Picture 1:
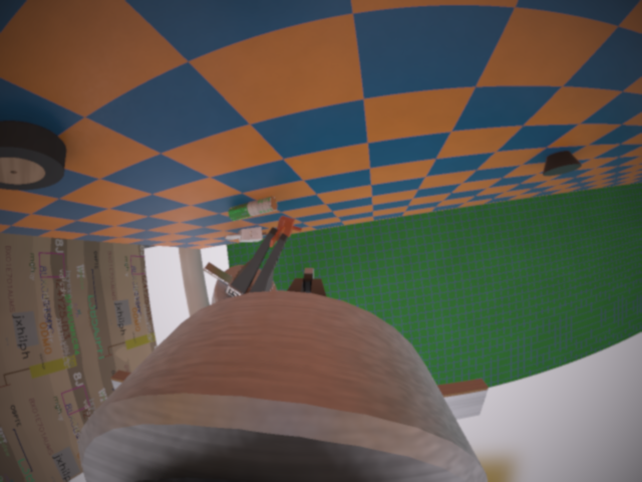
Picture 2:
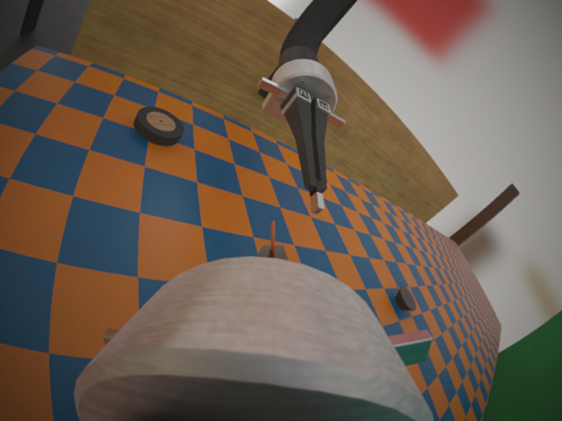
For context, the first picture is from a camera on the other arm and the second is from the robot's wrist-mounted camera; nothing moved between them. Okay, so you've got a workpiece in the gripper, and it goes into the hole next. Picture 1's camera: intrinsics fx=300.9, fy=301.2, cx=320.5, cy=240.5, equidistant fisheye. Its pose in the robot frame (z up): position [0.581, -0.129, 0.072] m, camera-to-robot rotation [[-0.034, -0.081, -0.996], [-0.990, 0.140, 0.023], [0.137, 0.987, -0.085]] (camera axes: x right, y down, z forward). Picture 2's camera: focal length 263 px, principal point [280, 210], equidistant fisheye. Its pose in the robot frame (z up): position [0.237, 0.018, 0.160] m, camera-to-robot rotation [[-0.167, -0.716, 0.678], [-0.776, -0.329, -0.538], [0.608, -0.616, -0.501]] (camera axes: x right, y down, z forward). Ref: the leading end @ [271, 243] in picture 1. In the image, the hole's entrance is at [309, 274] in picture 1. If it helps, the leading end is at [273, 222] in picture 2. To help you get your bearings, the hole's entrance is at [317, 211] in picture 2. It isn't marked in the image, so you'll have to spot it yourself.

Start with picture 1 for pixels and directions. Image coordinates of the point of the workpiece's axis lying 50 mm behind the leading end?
[283, 228]
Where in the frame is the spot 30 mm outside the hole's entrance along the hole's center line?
[310, 264]
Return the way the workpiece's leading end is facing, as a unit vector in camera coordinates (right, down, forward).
[-0.05, 0.25, -0.97]
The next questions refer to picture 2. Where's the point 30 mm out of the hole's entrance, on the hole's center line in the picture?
[321, 247]
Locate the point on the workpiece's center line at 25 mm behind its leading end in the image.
[273, 253]
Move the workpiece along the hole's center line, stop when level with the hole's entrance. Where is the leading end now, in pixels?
[273, 214]
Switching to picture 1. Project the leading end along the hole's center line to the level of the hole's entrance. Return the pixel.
[269, 245]
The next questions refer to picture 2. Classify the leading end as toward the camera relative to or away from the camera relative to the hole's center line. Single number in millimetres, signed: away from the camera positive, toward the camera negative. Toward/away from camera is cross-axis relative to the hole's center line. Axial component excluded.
1
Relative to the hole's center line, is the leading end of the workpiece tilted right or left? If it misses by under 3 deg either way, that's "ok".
ok
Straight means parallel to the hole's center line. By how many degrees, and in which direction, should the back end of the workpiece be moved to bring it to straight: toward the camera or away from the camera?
6°, toward the camera
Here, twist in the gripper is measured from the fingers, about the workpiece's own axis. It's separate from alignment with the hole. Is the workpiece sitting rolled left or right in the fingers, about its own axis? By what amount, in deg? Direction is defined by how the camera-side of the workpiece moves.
Unclear from this view: probably between 7 deg left and 25 deg right. I'd look again from closer, or from another side.
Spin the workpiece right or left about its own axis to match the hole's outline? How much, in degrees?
Can't tell exactly from this view: probably between 0 deg and 32 deg right. I'd look again from closer, or from another side.
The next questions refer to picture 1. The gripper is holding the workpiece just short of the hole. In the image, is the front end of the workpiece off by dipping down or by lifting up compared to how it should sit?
down
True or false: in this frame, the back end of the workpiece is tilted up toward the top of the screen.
True
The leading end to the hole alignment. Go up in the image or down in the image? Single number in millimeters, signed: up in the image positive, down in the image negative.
-21
